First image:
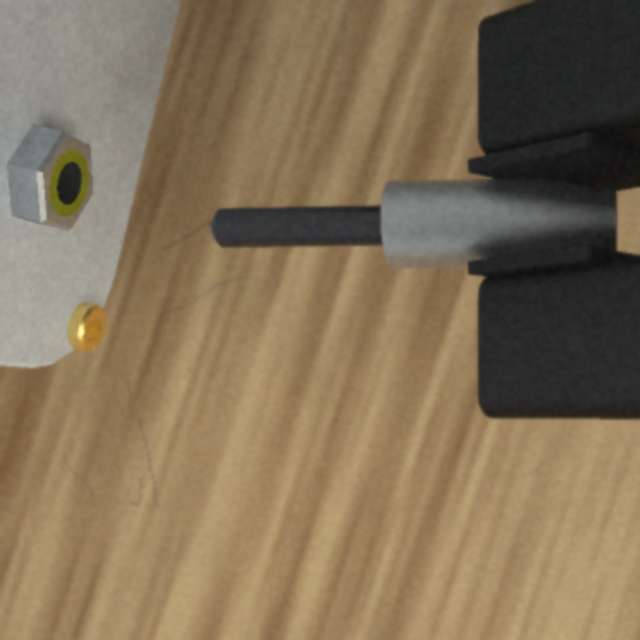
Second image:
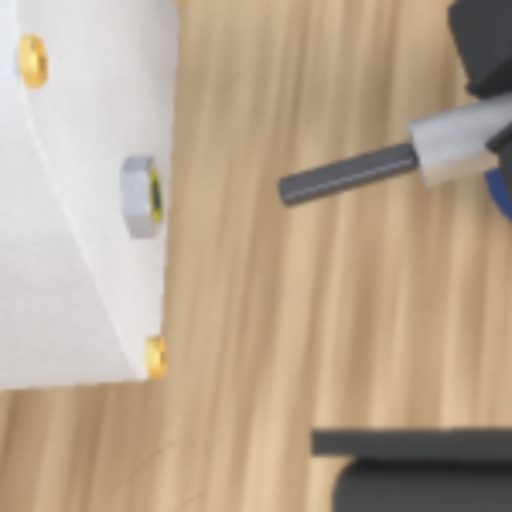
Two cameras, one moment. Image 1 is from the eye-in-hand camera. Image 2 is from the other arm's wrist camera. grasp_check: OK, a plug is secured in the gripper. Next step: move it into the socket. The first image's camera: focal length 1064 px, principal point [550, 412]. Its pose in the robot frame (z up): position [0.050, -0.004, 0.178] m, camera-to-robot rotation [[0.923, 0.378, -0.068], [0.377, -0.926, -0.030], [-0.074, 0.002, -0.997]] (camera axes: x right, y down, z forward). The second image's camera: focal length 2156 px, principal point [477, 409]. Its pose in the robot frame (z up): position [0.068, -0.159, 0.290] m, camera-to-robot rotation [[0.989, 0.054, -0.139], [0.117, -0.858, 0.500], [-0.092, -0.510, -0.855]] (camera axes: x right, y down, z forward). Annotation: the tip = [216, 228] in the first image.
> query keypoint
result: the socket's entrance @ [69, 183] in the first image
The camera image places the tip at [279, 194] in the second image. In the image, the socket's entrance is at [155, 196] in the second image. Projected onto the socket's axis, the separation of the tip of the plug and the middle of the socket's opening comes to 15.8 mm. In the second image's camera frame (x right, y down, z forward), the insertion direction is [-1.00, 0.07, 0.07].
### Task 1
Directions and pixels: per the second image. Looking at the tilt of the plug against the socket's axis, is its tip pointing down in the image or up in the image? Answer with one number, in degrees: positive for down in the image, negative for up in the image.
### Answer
12

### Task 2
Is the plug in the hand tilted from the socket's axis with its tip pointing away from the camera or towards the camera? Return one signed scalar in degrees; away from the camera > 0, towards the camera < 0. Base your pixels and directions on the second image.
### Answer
-8

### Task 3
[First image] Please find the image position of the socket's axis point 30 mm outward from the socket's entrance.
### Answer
[350, 251]

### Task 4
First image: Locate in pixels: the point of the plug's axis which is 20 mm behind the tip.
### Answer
[411, 224]

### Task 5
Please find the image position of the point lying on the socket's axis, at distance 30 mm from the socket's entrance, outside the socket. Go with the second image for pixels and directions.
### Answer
[390, 178]

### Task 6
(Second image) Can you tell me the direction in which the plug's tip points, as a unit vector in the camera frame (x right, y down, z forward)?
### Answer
[-0.96, 0.28, -0.04]

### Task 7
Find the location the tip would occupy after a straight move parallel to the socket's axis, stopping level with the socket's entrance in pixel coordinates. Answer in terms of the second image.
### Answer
[156, 203]

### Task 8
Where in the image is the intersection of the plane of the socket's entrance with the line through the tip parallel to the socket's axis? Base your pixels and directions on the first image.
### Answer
[69, 192]

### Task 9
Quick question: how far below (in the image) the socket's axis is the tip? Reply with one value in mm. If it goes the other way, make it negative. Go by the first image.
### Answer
0.9
